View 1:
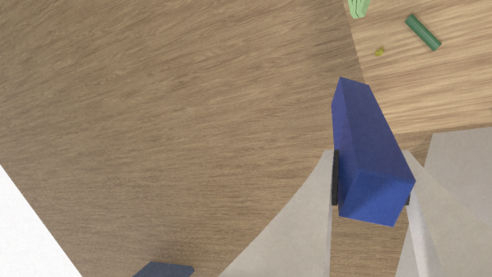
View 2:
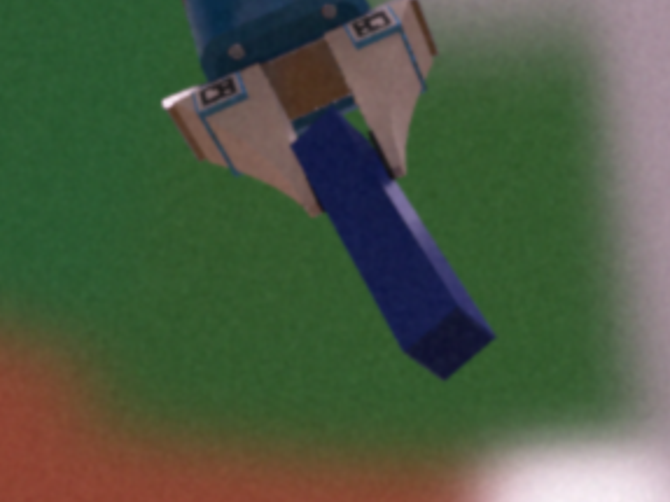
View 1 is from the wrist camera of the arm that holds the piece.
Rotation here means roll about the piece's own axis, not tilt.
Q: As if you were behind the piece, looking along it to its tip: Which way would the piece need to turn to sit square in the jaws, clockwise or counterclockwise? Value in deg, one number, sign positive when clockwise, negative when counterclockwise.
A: -18
